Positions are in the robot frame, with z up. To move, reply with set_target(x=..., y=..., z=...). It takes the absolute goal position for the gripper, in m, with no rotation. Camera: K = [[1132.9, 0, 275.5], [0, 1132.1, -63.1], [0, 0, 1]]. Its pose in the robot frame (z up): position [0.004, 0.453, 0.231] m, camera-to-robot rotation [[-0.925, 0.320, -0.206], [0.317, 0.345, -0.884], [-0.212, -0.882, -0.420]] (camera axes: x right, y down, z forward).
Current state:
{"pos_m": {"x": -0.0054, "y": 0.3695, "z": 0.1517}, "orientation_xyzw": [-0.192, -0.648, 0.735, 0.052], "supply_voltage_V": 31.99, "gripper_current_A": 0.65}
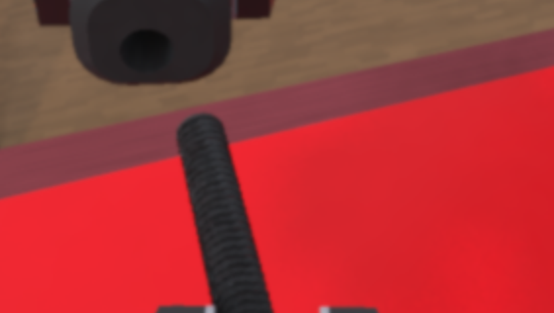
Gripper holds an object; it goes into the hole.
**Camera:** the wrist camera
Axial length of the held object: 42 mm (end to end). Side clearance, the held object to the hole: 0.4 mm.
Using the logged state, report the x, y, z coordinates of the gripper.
{"x": -0.0054, "y": 0.3695, "z": 0.1517}
